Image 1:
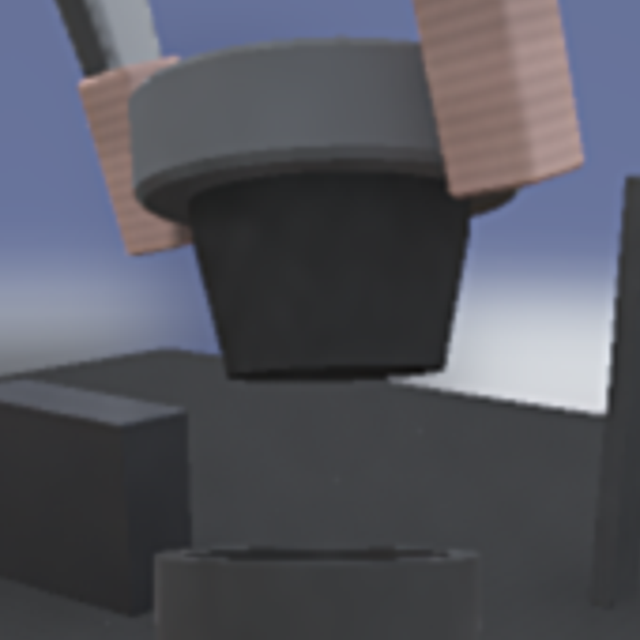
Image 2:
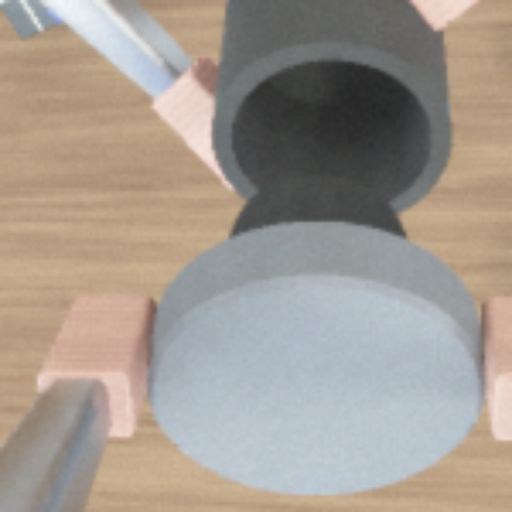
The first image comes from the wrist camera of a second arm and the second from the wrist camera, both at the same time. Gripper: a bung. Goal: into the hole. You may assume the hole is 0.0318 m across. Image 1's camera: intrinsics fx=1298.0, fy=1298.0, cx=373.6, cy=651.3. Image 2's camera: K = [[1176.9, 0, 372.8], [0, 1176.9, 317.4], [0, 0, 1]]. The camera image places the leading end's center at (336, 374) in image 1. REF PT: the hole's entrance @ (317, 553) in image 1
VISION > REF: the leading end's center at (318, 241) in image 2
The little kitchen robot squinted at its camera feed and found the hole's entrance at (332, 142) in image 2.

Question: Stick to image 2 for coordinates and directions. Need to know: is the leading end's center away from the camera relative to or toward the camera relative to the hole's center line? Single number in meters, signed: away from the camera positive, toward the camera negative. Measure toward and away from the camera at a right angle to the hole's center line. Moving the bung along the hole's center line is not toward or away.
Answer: +0.0014
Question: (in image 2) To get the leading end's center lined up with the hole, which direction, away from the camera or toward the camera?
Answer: toward
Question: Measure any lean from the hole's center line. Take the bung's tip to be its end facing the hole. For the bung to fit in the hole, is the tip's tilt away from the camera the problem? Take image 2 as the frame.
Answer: Yes
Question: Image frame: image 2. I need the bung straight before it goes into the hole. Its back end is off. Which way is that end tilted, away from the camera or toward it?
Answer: Toward the camera.
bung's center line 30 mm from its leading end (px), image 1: (326, 102)
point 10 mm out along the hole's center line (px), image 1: (317, 468)
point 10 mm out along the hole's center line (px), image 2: (331, 185)
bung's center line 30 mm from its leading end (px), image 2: (317, 398)
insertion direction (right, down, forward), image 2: [-0.01, -0.75, 0.66]
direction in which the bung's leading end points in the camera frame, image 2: [-0.03, -0.73, 0.69]
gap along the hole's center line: 0.0208 m
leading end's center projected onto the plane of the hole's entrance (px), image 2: (320, 149)
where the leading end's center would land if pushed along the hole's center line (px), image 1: (337, 553)
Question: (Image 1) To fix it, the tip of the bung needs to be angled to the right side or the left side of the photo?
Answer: It needs to be angled to the left side.
